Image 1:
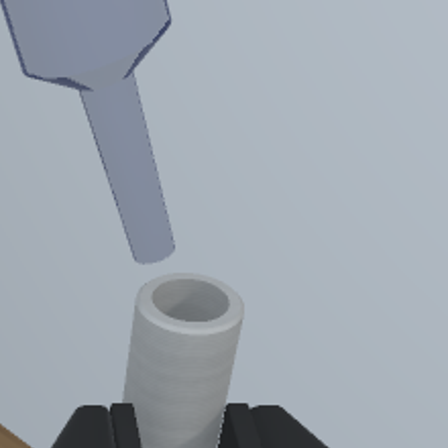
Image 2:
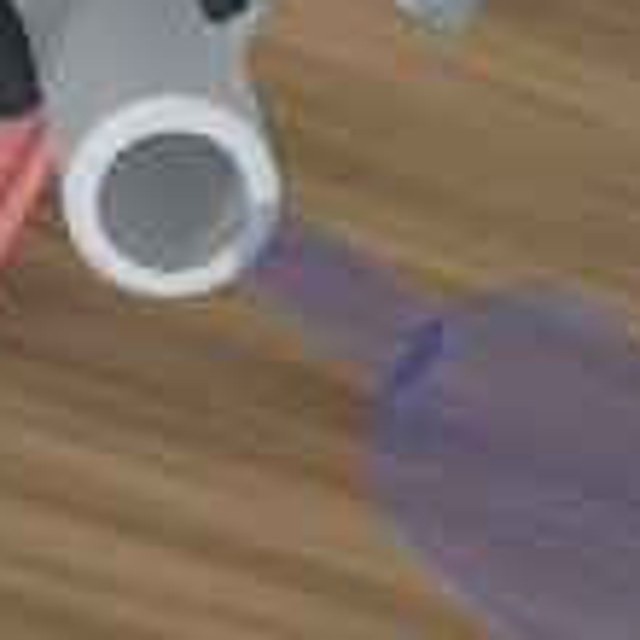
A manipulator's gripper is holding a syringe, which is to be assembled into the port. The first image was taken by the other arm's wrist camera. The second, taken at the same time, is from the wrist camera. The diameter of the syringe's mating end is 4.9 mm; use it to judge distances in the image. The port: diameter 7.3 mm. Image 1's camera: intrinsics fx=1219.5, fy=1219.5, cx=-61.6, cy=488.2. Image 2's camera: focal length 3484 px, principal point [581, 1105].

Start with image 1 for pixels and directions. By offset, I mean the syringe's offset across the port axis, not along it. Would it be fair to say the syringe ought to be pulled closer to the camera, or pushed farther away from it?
pulled
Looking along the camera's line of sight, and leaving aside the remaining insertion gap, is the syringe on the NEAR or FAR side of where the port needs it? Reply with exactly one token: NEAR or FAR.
FAR
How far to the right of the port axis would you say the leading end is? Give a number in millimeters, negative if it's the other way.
-3.9
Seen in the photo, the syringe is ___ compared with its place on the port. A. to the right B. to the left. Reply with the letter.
B
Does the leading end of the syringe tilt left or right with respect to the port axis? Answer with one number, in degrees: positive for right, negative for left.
21
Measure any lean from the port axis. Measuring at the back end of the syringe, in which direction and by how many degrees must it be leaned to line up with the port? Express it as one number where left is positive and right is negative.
-21°
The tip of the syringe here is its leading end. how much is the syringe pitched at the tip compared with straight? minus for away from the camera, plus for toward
+4°
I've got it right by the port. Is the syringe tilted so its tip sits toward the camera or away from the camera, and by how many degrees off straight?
Tip toward the camera, 4°
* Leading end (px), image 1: [154, 253]
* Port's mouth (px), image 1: [190, 299]
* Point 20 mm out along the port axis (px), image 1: [224, 99]
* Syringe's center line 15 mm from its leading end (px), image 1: [111, 101]
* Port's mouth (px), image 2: [172, 202]
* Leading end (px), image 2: [268, 239]
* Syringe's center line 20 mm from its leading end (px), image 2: [495, 421]
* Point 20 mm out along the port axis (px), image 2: [224, 410]
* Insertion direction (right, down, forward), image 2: [-0.20, -0.64, 0.74]
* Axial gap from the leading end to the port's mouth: 4.0 mm
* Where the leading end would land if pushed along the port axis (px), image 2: [257, 201]
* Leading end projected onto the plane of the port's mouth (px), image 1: [149, 289]
